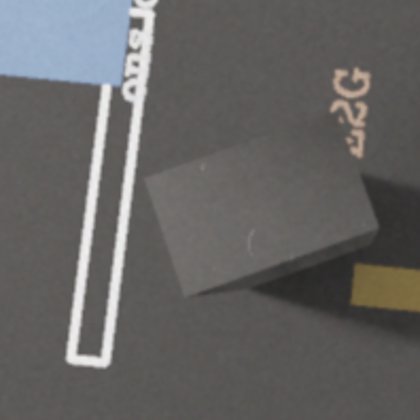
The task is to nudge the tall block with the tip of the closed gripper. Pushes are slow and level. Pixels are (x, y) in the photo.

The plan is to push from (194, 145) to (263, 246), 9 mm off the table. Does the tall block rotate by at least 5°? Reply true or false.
true
